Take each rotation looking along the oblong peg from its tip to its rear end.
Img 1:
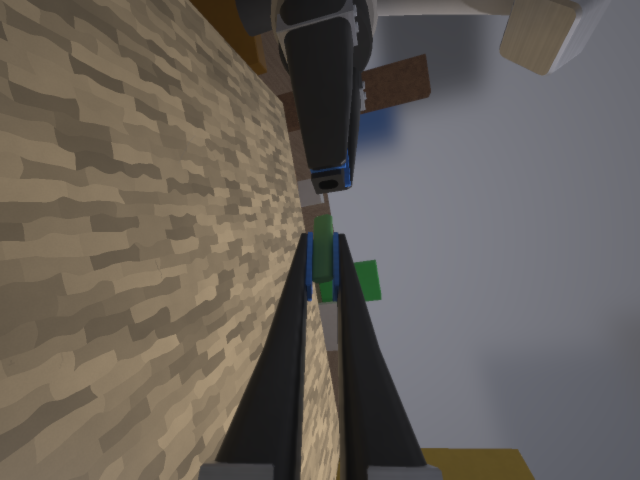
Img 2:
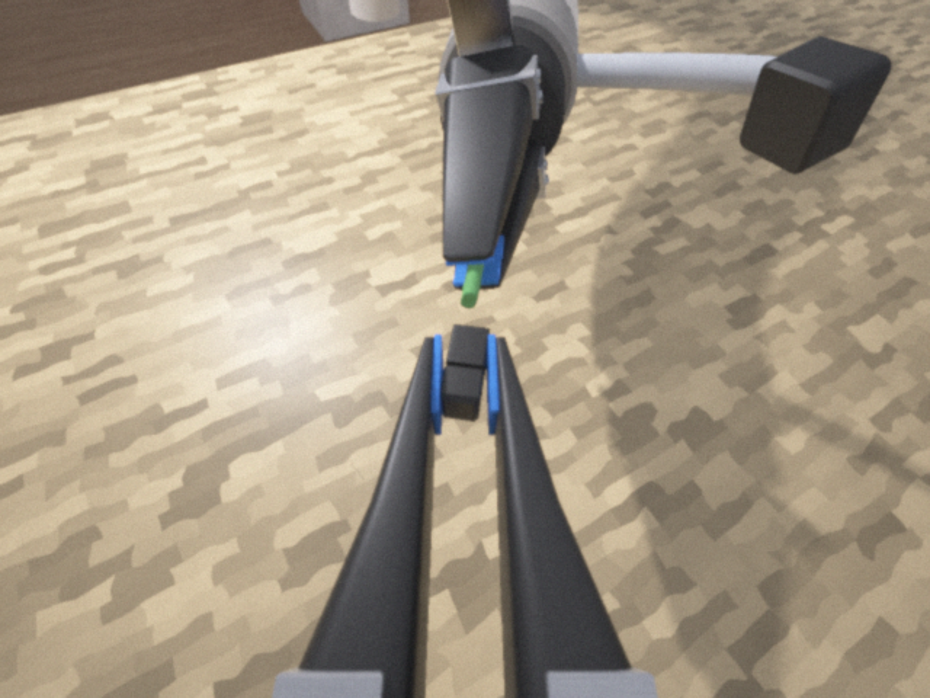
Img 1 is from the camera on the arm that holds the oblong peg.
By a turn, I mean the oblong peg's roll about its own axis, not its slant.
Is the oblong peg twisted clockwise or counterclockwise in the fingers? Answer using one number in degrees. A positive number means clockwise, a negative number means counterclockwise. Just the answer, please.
27
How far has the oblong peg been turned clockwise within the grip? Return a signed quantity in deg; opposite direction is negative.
27
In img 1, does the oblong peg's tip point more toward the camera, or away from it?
away
